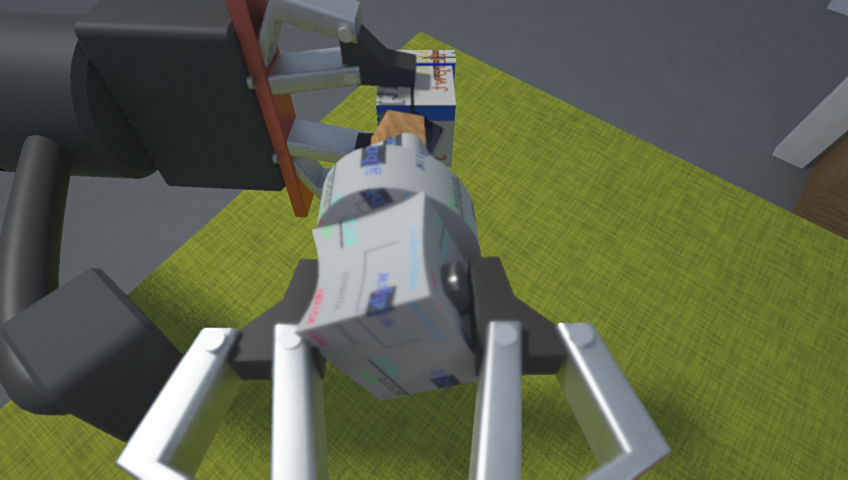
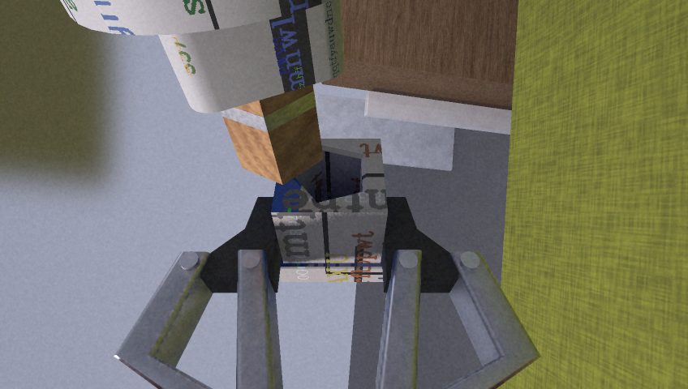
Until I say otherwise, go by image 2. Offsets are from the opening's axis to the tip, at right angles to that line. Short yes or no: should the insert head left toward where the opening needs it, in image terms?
No
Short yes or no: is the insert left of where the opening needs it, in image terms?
Yes
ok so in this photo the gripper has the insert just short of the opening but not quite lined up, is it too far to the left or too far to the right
too far to the left
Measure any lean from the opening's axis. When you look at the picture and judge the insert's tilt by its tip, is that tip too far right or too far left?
The tip is too far right.
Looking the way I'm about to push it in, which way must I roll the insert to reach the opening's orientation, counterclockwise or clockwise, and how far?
Clockwise, 23.6°.
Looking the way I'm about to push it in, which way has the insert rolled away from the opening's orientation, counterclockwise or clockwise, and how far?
Counterclockwise, 23.6°.
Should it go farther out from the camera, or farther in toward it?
Farther out from the camera, 4 mm.
